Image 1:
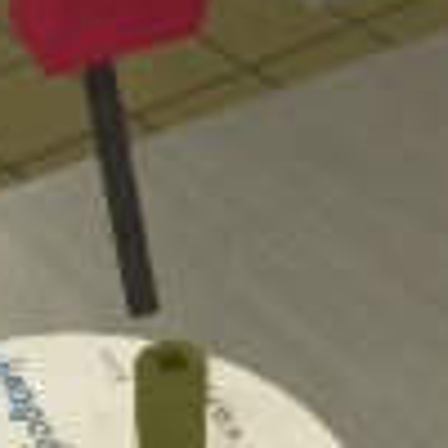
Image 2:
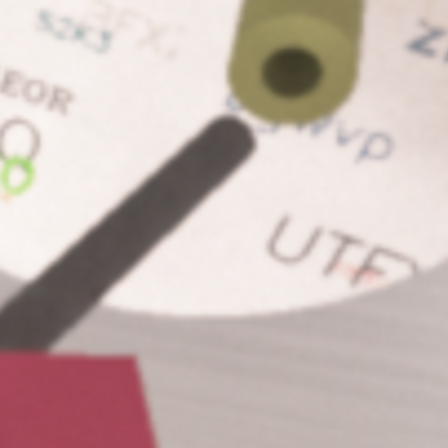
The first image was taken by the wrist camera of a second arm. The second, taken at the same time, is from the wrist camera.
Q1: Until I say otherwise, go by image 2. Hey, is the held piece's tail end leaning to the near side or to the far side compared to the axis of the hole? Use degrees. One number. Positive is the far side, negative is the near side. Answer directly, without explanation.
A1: -3

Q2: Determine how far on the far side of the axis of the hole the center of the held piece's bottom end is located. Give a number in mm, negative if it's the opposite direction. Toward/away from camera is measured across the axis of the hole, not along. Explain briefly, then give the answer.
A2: Image 2: tip at [230, 139], hole at [291, 73]
Image 1: tip at [143, 311], hole at [171, 361]
Let g be the gap along the axis, d the offset away from image 2's camera, and s the offset to the right in image 2
s ≈ -3.5 mm
In image 2 it looks 5.2 mm out along the axis: 0.5 g + 0.86 d + 0.03 s = 5.2
In image 1 it looks 6.5 mm out along the axis: 0.79 g - 0.36 d - 0.5 s = 6.5
Solving: g = 7.0 mm, d = 2.1 mm
So: +2.1

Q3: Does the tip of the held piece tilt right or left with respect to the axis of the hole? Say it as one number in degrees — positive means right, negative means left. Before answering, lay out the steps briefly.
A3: Tip at [230, 139]
20 mm back along its center line: [90, 268]
If it were straight, that would be at [196, 308]
The difference has a component of 111.8 px left
At about 15.63 px/mm, that's 111.8 / 15.63 = 7.2 mm
Its tail end leans asin(7.2 / 20) = 21° that way, so its tip points right
So: +21

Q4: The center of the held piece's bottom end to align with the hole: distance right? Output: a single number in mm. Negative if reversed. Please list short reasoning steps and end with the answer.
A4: Tip at [230, 139], hole at [291, 73]
Gap along the axis ≈ 7.0 mm
Pushed straight in, it lands at [240, 90]
Its miss has a component of 47.2 px left
Scale that way ≈ 13.5 px/mm
Offset = 47.2 / 13.5 = 3.5 mm
So: +3.5
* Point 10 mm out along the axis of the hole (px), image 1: [171, 301]
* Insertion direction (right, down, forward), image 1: [-0.02, 0.76, 0.65]
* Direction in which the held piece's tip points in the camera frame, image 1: [0.16, 0.91, 0.37]
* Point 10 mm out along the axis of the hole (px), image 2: [280, 145]
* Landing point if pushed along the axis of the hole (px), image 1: [144, 354]

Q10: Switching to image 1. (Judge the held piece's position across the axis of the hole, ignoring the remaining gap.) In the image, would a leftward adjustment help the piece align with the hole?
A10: No
